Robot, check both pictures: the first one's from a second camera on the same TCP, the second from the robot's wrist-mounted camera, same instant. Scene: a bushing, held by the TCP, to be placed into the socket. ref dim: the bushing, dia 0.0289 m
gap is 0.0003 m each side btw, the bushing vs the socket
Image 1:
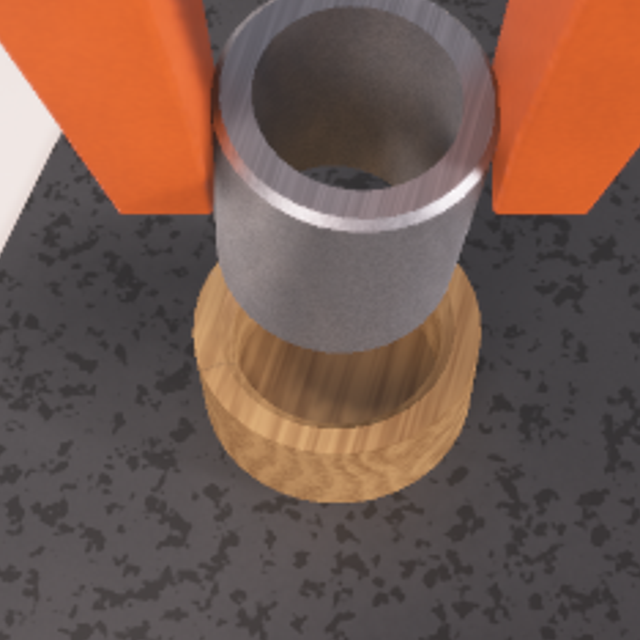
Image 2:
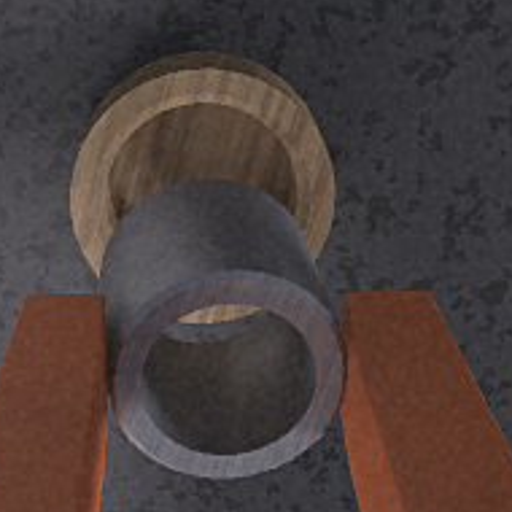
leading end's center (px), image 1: (336, 242)
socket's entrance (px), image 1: (336, 324)
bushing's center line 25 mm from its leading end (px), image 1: (354, 120)
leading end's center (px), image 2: (204, 276)
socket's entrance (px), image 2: (200, 200)
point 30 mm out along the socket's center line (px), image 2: (204, 259)
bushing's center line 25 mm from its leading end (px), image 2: (224, 364)
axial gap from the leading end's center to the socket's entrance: 24.7 mm
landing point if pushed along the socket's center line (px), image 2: (201, 226)
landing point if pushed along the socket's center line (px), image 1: (337, 350)
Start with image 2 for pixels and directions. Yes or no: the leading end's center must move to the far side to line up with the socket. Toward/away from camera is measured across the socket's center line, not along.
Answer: no
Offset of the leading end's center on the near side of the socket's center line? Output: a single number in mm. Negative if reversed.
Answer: -4.2
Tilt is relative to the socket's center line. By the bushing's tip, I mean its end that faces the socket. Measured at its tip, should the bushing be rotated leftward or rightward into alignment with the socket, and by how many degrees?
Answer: Rightward, 4°
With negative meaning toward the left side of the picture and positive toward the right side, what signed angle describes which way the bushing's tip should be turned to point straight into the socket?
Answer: +4°
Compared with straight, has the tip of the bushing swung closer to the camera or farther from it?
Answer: closer
